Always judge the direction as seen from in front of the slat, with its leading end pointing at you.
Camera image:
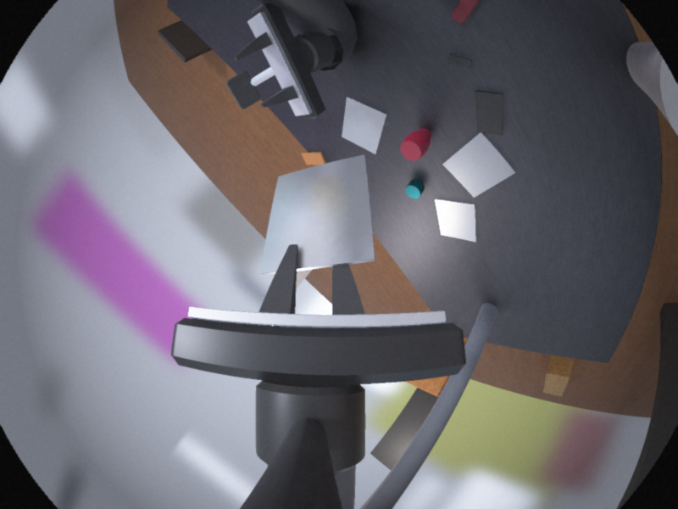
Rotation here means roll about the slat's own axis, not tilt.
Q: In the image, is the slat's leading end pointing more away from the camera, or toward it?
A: away
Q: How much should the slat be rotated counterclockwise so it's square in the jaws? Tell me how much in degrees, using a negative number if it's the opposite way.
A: +17
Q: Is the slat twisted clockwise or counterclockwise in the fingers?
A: clockwise
